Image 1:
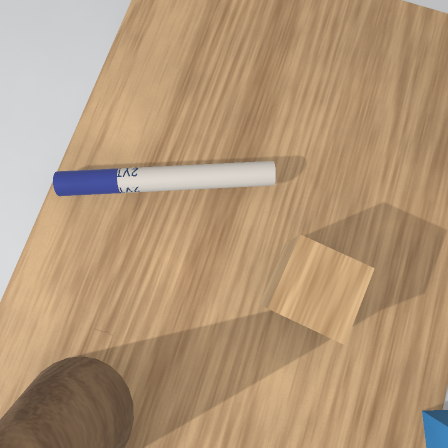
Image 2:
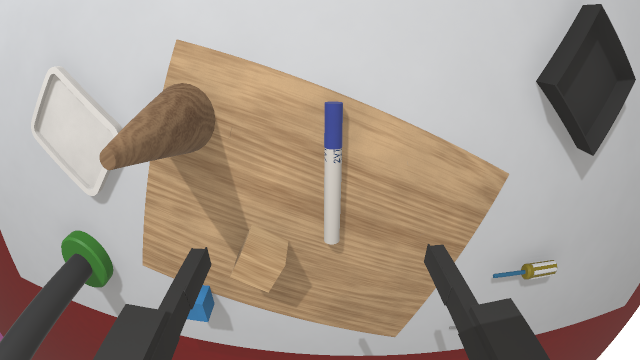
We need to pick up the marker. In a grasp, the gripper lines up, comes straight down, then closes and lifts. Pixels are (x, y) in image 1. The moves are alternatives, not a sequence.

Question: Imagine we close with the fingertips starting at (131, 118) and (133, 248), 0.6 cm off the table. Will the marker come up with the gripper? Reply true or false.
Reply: true

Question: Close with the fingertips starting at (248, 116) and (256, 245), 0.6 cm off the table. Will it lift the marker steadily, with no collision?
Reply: Yes.

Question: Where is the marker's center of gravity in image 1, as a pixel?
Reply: (166, 178)

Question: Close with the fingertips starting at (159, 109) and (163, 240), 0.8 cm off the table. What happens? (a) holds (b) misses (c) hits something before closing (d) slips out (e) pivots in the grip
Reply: a

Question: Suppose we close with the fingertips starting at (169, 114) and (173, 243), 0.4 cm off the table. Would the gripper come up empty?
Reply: No.

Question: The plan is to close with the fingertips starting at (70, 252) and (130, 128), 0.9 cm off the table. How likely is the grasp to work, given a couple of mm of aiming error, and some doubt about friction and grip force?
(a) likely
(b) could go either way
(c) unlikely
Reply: b

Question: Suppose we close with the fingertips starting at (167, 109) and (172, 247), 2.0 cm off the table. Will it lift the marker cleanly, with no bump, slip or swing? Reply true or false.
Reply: false

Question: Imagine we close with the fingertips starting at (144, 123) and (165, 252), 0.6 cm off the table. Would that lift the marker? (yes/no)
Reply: yes

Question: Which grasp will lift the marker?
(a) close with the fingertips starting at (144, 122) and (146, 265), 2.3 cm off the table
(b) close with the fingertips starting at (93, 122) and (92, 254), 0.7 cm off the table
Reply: (b)
